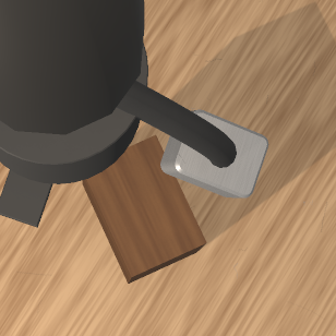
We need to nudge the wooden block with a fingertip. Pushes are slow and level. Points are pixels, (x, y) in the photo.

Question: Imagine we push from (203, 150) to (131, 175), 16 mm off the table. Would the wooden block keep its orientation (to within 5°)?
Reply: No.
